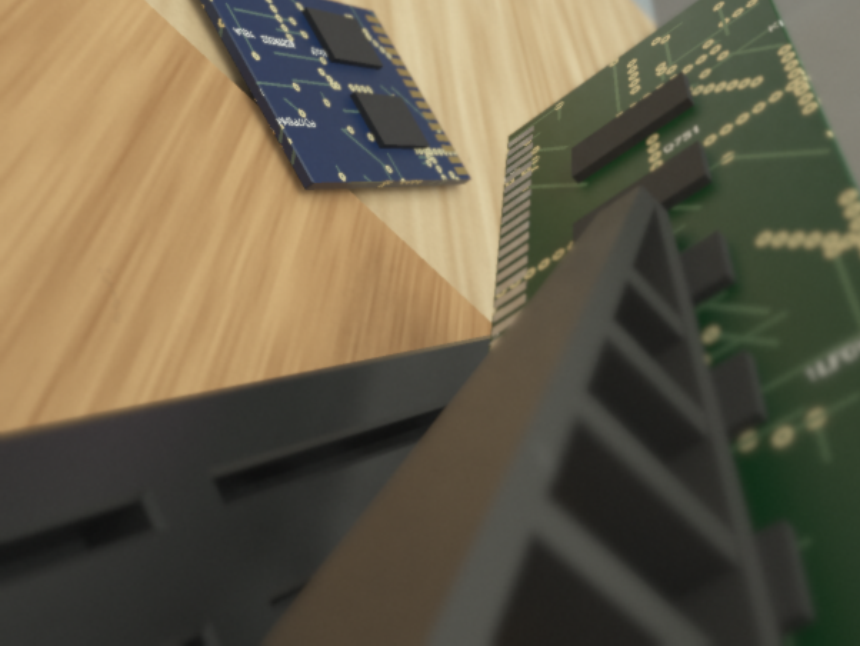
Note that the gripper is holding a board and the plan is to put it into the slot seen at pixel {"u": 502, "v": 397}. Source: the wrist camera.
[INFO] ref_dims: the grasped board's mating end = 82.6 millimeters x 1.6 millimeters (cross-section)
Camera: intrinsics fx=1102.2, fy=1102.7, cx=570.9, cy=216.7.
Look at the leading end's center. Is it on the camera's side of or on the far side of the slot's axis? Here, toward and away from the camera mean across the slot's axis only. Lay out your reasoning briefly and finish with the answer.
Leading end at (492, 376), slot at (502, 397)
Gap along the axis ≈ 8.8 mm
Pushed straight in, it lands at (412, 426)
Its miss has a component of 90.9 px towards the camera
Scale that way ≈ 5.28 px/mm
Offset = 90.9 / 5.28 = 17.2 mm
Final answer: Camera's side
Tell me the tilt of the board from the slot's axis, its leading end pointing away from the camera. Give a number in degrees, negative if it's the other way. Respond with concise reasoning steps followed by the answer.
If it were straight, the board would be seen about 63° from end-on
It's seen about 63° from end-on
Its rear end leans 63 - 63 = 0°
Final answer: 0
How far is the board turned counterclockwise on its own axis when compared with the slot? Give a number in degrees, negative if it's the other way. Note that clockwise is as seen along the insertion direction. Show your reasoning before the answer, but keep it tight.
Across its leading end, its midline runs from (485, 370) to (498, 381)
Matched to the slot, that would run from (487, 367) to (496, 384)
So it's rolled about 39° counterclockwise
Final answer: 39
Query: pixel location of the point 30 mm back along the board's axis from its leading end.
(801, 180)
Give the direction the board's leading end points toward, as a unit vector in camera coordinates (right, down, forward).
[-0.79, 0.53, 0.32]
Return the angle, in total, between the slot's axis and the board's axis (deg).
0°
